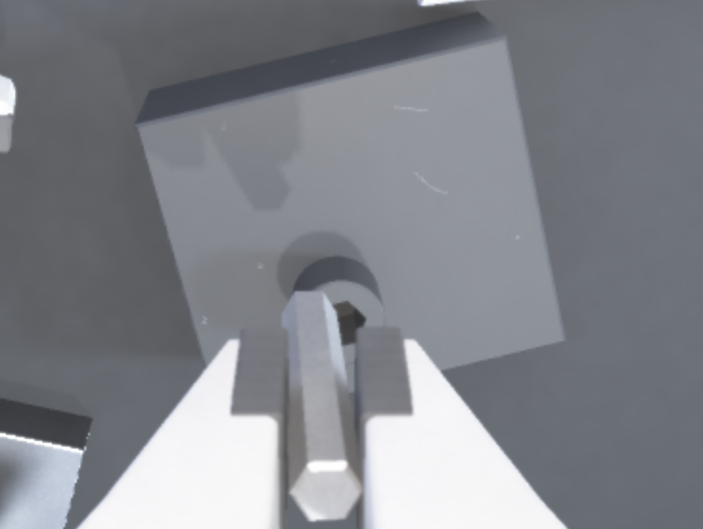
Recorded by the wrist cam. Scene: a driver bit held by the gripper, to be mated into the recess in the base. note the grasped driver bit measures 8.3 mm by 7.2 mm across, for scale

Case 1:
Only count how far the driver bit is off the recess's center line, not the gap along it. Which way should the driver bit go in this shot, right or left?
It should go right.
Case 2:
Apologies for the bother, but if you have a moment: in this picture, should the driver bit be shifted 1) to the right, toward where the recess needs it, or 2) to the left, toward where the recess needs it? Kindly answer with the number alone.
1
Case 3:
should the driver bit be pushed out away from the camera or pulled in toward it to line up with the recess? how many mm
pushed out away from the camera, 9.3 mm
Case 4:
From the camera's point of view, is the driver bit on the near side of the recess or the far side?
The near side.
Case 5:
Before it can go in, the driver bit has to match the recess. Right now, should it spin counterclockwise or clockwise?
counterclockwise
